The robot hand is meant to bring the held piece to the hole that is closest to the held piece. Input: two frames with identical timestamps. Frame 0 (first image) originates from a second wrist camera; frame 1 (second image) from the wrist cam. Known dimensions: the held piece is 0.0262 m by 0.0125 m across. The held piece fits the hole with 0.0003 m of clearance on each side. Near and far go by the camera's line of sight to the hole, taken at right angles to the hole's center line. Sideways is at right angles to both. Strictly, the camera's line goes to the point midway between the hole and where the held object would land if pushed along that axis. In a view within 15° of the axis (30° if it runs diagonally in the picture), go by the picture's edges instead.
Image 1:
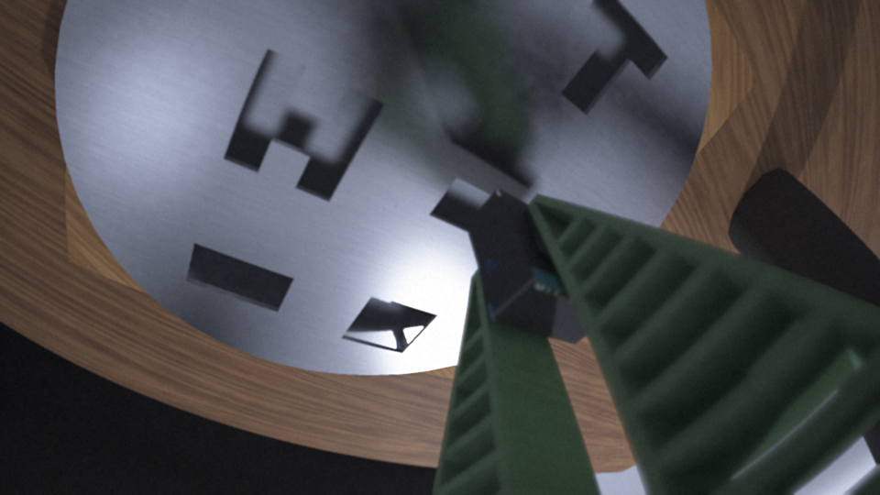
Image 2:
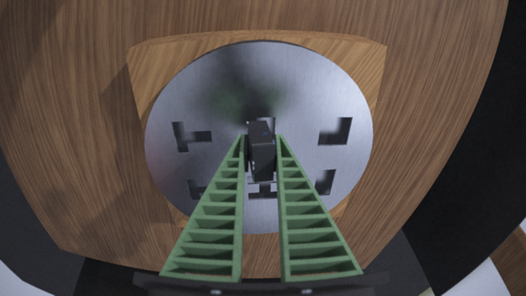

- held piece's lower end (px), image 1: (520, 225)
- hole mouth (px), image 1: (482, 215)
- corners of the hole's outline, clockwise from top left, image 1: (456, 177), (531, 217), (503, 248), (428, 215)
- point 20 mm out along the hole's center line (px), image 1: (502, 265)
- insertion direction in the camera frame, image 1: [-0.17, -0.65, 0.74]
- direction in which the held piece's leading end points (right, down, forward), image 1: [-0.14, -0.70, 0.70]
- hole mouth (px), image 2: (265, 134)
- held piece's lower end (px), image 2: (256, 138)
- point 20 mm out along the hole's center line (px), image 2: (268, 150)
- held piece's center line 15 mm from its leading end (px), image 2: (259, 150)
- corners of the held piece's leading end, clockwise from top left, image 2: (246, 121), (266, 119), (265, 153), (248, 154)
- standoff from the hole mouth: 10.3 mm
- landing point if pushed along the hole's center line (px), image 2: (255, 130)
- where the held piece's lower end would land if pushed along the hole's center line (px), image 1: (507, 202)
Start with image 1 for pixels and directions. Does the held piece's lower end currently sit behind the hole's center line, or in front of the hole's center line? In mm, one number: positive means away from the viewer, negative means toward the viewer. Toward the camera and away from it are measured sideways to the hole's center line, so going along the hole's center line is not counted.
-0.5
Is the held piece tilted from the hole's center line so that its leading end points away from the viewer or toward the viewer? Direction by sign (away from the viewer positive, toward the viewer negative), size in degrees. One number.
-3
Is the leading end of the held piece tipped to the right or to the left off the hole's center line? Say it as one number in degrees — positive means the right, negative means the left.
+3
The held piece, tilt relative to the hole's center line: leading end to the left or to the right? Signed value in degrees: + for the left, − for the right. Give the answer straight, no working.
-3
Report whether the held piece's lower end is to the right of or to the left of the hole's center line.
right
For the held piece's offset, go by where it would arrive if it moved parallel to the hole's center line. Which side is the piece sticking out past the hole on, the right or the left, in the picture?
right
